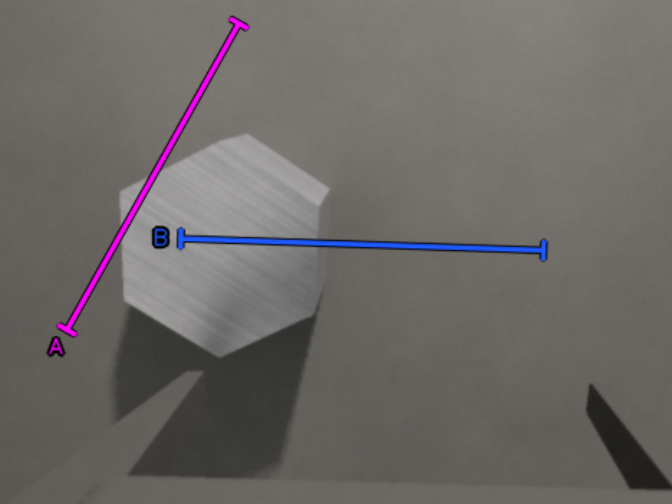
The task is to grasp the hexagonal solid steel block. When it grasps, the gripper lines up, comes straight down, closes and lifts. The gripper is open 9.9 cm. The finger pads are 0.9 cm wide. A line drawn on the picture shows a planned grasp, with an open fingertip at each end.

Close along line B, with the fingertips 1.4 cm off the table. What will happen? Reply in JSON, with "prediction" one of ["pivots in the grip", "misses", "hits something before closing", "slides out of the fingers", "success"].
{"prediction": "hits something before closing"}
